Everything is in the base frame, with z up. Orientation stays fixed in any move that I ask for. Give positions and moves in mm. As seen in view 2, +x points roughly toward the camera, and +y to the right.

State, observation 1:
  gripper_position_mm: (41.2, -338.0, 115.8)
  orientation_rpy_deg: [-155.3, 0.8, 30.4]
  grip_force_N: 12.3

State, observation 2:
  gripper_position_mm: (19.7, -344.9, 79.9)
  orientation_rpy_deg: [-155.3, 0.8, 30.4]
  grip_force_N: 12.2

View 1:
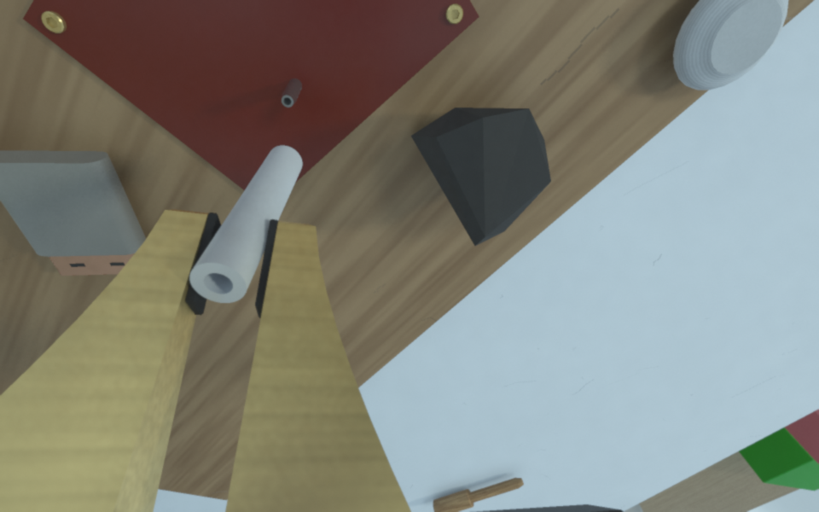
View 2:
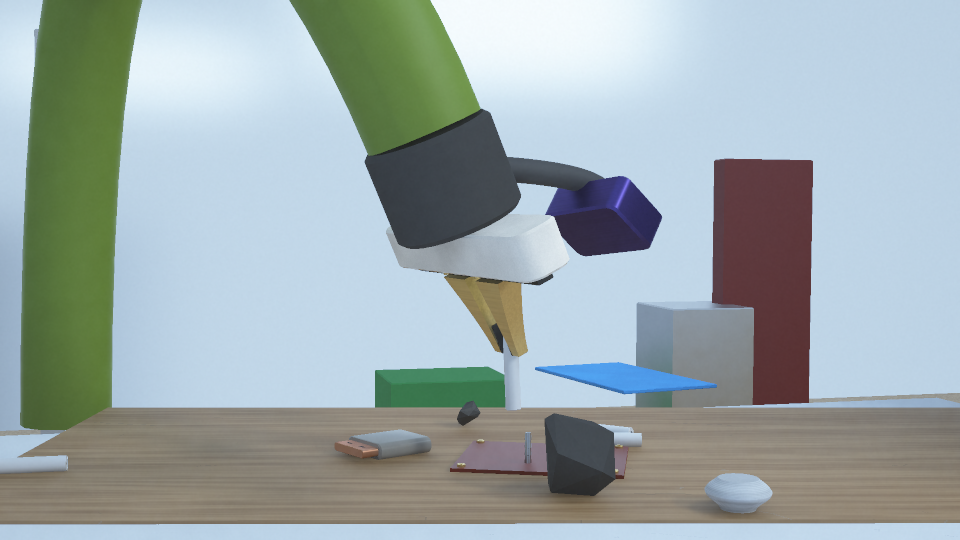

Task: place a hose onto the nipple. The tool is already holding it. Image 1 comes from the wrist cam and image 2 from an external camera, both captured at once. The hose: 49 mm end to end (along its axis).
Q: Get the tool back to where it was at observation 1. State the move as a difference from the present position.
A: (21.5, 6.9, 35.9)

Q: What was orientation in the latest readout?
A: [-155.3, 0.8, 30.4]

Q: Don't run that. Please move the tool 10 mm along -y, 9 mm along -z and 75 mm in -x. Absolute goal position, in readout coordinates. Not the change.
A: (-55.3, -354.9, 70.9)
